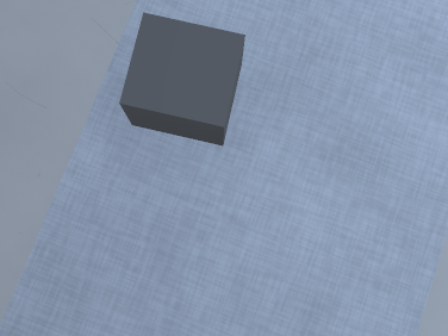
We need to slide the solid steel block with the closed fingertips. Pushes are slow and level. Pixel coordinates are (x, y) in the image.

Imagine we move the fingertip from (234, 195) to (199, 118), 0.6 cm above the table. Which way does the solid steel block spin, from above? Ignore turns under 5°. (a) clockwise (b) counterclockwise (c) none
b
